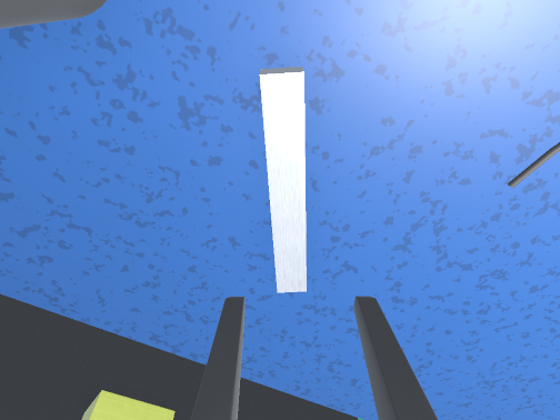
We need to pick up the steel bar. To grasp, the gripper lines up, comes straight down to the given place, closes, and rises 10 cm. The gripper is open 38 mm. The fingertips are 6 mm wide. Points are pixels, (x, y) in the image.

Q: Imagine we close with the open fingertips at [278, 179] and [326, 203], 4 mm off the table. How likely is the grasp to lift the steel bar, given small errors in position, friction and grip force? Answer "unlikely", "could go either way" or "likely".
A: unlikely
